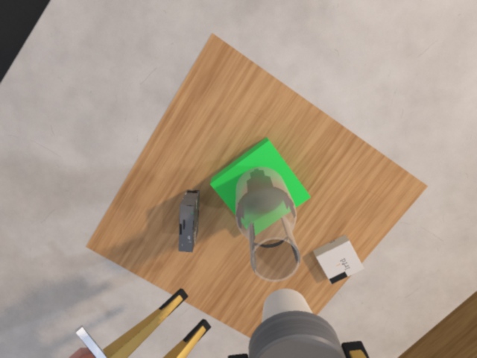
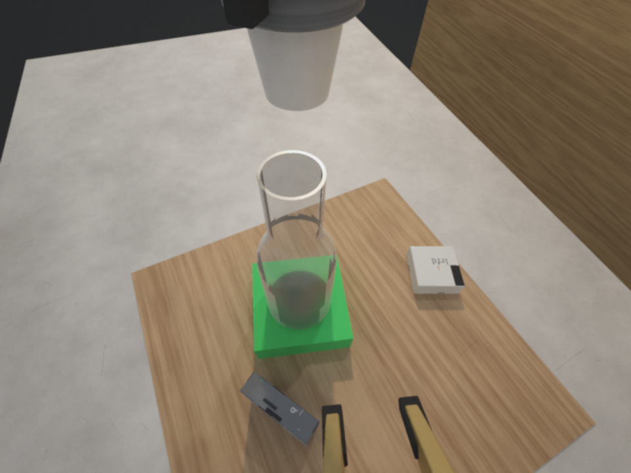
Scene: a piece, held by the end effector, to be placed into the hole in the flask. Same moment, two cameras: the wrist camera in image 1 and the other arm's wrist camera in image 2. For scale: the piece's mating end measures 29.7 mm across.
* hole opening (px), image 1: (275, 259)
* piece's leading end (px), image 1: (284, 307)
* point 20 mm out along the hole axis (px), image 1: (278, 276)
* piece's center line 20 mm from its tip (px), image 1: (290, 334)
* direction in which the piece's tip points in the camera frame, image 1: [0.00, -0.27, 0.96]
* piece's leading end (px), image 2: (297, 91)
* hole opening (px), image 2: (291, 173)
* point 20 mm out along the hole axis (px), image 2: (289, 139)
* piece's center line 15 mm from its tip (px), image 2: (295, 49)
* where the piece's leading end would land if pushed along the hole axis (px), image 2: (299, 176)
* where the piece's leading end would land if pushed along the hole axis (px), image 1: (276, 265)
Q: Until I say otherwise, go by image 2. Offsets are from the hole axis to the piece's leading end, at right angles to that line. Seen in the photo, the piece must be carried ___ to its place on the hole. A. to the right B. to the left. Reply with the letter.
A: B
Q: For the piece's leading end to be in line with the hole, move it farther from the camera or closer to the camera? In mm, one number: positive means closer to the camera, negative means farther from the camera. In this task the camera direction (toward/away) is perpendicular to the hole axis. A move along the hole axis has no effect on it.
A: -1.8
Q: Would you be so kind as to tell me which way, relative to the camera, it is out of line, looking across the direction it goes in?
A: Toward the camera
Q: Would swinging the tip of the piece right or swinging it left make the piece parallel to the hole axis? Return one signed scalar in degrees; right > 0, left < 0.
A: 0
